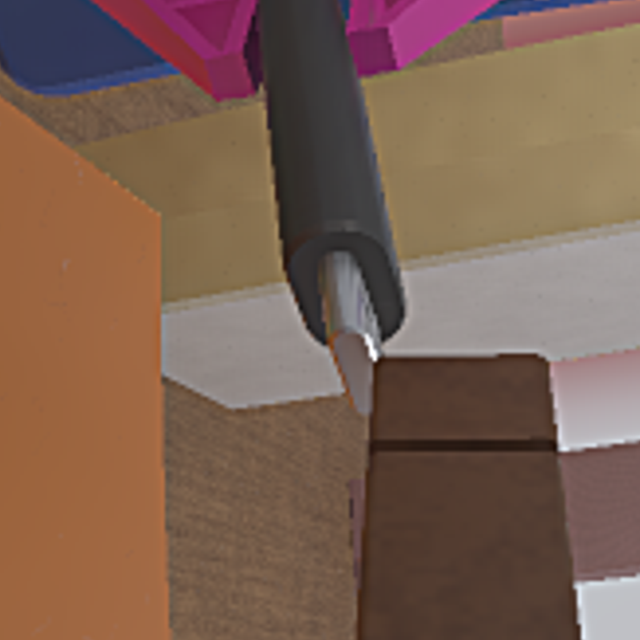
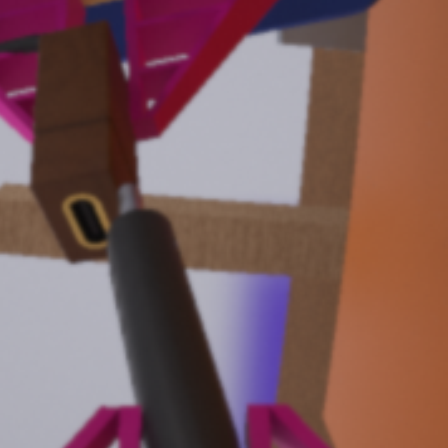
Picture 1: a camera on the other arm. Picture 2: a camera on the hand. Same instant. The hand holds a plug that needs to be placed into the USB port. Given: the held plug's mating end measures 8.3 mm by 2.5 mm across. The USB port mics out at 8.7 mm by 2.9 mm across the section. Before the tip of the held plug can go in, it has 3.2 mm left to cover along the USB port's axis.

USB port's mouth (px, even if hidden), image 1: [459, 458]
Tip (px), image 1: [360, 375]
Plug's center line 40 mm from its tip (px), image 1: [304, 18]
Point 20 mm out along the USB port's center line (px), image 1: [455, 282]
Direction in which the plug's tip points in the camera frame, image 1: [0.16, 0.70, -0.69]
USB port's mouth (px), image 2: [88, 222]
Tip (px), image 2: [130, 213]
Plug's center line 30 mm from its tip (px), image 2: [182, 417]
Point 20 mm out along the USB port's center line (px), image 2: [90, 369]
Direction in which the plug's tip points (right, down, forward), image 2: [-0.16, -0.51, 0.85]
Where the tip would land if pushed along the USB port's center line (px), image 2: [129, 191]
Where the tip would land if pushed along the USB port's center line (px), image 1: [358, 407]

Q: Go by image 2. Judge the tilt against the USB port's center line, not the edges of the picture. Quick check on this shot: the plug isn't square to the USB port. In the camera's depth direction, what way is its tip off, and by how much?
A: Away from the camera, 15°

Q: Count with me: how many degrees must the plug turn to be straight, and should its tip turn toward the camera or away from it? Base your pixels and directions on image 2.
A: 15 degrees, toward the camera.

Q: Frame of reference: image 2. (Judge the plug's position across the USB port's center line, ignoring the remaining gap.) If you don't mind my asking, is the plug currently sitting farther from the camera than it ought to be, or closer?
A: closer

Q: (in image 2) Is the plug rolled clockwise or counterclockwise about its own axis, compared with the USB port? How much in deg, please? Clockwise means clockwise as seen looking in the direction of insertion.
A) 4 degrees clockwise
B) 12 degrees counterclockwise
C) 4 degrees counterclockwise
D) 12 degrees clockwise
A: D

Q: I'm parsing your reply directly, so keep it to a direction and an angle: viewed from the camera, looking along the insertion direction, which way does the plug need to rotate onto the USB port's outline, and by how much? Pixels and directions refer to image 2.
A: counterclockwise 12°

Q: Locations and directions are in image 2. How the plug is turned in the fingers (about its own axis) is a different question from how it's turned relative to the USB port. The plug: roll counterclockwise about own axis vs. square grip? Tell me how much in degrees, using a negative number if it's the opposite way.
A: 1

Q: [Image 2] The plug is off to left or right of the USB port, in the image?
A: Right

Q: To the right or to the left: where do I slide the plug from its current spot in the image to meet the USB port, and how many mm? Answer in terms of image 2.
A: To the left, 5 mm

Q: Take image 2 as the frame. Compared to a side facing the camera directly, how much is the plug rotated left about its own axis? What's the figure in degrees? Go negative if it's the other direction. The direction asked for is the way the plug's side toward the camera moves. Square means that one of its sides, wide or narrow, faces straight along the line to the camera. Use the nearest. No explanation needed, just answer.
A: -8

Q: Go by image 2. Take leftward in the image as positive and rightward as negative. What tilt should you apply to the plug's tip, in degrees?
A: -6°

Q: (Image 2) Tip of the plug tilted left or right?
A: Left
